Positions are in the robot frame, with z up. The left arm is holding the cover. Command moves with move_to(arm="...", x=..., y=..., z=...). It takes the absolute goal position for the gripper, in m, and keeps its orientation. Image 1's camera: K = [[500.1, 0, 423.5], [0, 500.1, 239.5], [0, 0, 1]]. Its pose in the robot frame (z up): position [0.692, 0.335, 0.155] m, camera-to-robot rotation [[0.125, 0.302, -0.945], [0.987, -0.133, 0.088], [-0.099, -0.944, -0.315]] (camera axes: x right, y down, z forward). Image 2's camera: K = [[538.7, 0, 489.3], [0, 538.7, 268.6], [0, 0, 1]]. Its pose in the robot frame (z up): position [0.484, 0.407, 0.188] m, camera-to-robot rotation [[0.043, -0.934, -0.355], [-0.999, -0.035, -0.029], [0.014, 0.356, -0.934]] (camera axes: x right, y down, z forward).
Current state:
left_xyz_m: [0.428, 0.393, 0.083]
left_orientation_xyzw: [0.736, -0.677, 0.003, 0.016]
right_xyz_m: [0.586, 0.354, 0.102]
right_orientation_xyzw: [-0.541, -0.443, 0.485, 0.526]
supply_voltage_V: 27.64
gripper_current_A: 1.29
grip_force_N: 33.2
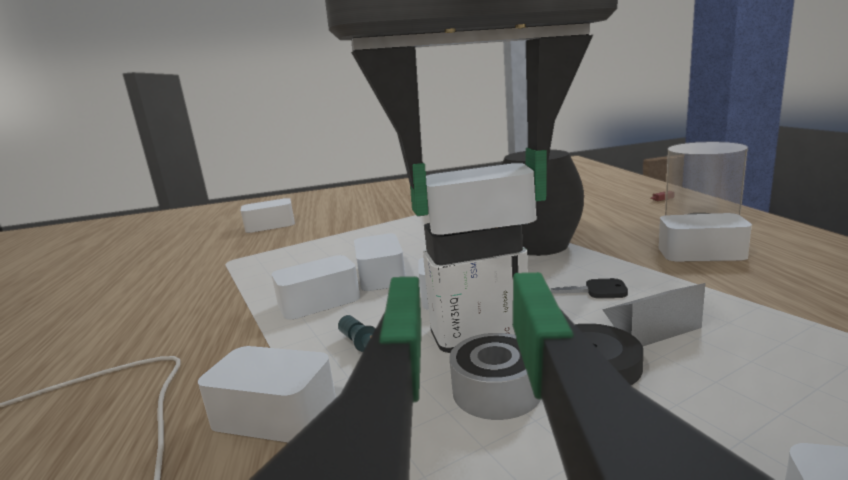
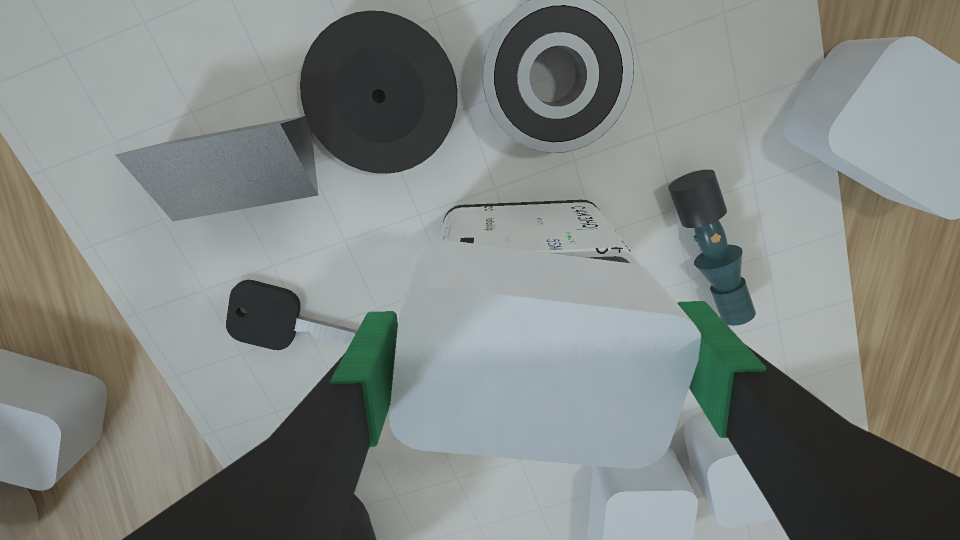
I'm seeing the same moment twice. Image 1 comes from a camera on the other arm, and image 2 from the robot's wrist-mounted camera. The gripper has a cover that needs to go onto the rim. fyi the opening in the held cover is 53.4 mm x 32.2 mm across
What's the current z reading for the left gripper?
0.083
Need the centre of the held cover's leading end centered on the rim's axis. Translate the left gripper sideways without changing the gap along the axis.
move_to(arm="left", x=0.422, y=0.389, z=0.083)
